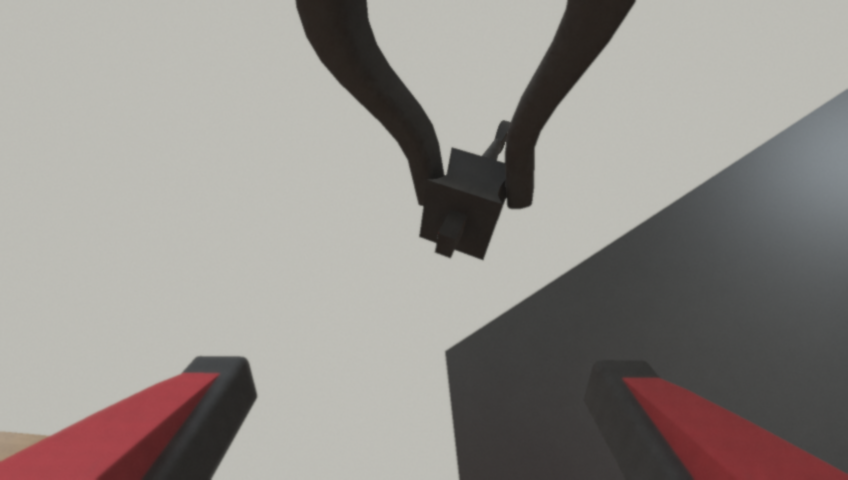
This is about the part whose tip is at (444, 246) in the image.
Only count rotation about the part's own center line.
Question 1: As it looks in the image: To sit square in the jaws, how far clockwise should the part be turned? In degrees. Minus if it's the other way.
-18
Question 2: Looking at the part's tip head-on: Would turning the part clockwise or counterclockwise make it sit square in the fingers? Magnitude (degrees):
18° counterclockwise
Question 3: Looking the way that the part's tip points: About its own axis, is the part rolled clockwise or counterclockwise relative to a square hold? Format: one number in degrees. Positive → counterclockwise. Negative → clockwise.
+18
